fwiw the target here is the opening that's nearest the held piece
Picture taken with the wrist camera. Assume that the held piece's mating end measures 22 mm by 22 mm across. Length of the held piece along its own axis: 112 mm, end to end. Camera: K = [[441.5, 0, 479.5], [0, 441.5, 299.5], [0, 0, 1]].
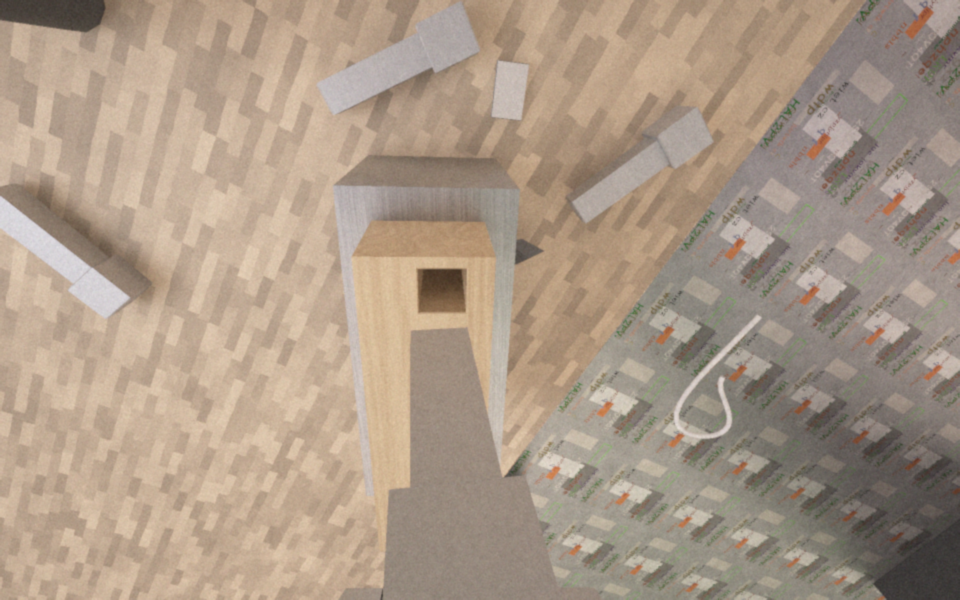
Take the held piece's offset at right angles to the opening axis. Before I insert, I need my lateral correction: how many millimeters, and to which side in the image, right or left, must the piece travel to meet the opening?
1.0 mm, right
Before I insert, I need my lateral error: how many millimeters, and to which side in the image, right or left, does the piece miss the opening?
1.0 mm, left
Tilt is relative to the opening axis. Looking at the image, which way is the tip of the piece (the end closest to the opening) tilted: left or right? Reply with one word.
left
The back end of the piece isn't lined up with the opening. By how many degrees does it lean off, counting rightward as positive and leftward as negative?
+3.7°
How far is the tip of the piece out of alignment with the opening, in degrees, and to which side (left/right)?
3.7 degrees, left
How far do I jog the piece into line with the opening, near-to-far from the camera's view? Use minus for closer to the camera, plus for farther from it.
-9.8 mm
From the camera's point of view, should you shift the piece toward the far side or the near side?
The near side
